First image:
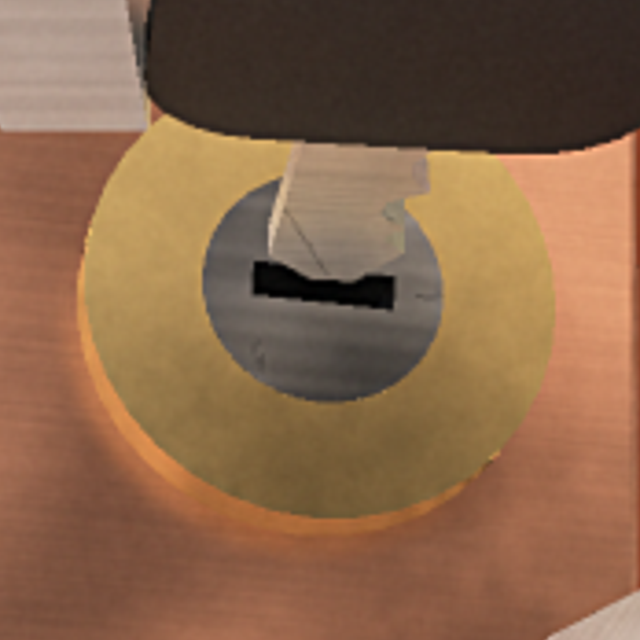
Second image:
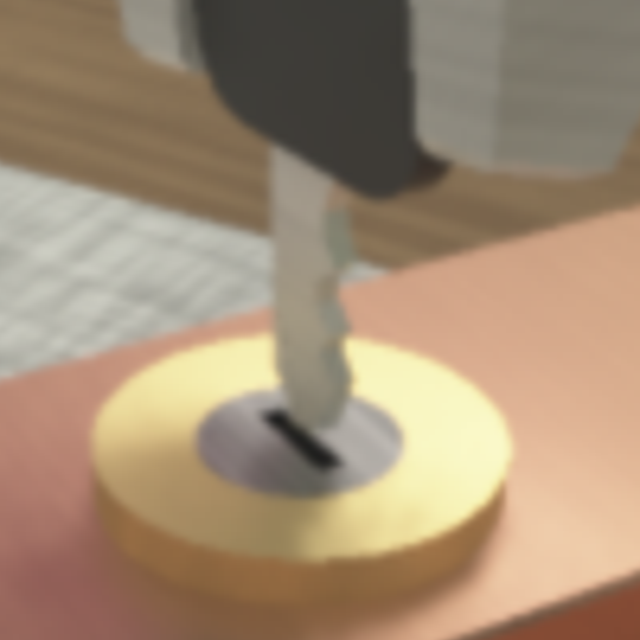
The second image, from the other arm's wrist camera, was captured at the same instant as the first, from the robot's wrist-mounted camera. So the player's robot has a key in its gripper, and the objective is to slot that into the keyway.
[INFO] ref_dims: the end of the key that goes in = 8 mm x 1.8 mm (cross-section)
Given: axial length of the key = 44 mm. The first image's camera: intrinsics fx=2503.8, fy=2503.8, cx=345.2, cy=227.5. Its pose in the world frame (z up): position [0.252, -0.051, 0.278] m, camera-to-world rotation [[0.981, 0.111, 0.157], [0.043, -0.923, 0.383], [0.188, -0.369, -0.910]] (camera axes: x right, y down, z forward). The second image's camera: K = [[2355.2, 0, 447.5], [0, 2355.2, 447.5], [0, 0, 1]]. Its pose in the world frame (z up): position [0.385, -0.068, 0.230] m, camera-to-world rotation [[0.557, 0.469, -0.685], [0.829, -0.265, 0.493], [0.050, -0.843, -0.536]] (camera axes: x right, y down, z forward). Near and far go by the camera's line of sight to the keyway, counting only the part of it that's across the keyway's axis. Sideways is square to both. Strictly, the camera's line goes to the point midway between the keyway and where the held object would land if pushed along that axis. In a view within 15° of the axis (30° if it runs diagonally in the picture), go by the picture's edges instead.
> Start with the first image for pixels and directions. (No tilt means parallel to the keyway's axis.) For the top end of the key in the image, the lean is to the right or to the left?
left
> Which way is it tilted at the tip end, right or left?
right
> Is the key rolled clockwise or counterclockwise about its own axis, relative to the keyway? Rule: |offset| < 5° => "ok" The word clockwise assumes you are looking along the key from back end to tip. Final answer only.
ok
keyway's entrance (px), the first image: (323, 285)
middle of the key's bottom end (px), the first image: (332, 265)
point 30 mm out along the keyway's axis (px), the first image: (441, 58)
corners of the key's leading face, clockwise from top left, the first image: (311, 248), (353, 251), (353, 281), (311, 278)
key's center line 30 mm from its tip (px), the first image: (423, 17)
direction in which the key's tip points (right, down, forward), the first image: [-0.14, 0.39, 0.91]
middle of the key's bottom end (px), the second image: (315, 423)
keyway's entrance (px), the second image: (301, 439)
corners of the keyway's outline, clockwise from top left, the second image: (255, 414), (283, 406), (347, 464), (319, 473)
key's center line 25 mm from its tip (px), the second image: (319, 61)
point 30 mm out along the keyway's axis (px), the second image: (309, 8)
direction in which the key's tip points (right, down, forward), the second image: [-0.04, 0.87, 0.50]
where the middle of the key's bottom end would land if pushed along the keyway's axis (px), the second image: (314, 437)
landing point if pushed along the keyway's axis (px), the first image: (328, 271)
